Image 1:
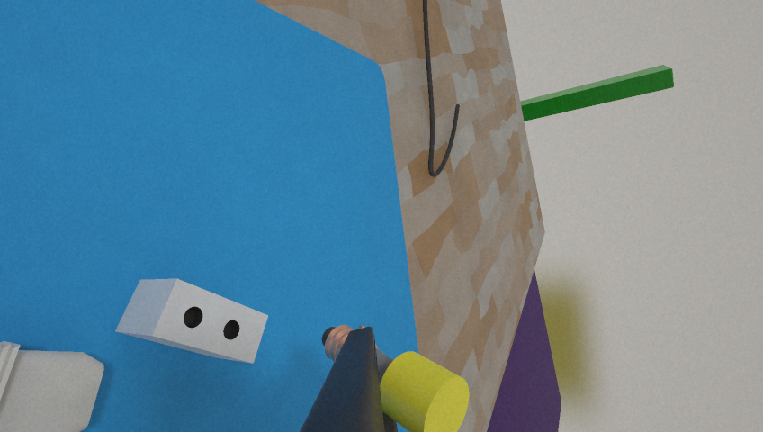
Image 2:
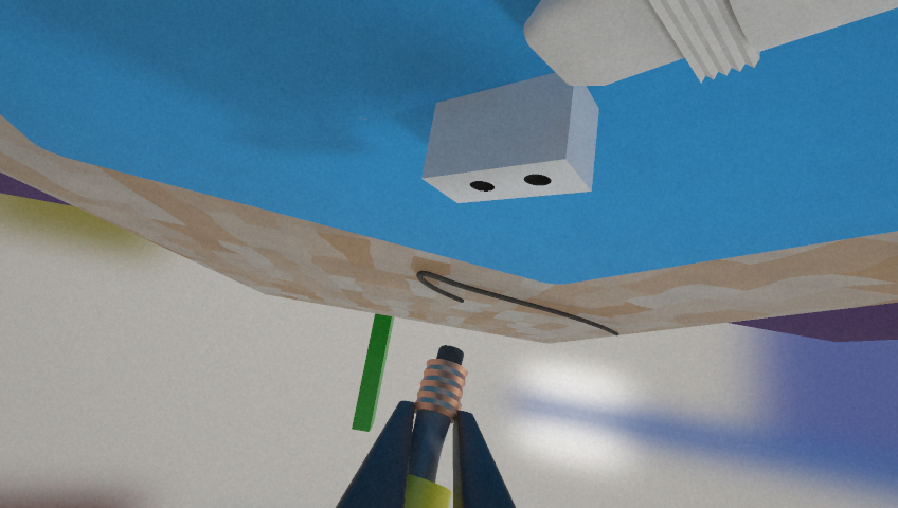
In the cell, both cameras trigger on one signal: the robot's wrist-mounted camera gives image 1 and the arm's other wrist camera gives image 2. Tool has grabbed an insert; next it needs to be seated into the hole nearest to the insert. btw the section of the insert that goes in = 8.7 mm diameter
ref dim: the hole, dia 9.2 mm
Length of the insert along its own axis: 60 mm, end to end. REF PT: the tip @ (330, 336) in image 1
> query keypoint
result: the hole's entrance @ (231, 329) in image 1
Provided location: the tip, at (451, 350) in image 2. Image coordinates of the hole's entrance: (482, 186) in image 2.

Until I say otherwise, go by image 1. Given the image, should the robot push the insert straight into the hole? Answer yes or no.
No. Swing the insert's tail end 18° toward the top of the picture and 10° to the far side, pivoting on its tip. Shift the insert 0.7 mm toward the bottom of the picture and 3.0 mm to the near side. Then push it straight in.
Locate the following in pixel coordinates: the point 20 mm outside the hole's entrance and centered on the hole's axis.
(259, 332)
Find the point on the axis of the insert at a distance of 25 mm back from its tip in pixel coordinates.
(370, 362)
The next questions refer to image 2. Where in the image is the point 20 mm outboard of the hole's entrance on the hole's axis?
(474, 238)
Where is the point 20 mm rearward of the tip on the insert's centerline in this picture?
(435, 409)
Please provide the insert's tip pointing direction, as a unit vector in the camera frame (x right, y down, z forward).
[0.26, -0.80, 0.55]
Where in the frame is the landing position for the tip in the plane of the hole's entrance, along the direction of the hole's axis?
(477, 188)
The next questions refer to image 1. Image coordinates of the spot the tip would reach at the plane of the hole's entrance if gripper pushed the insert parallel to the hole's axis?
(237, 328)
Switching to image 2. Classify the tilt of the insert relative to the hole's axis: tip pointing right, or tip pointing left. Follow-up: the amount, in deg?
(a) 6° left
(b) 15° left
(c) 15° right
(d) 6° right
d
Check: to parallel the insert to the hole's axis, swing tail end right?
Yes
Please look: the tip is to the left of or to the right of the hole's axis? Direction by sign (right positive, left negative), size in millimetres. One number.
-1.6
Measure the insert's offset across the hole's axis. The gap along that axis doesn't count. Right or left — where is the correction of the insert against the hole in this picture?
Right
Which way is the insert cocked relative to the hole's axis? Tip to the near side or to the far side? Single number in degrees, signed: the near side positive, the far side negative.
-20
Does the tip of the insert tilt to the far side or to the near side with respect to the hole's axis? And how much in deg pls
Far side, 20°
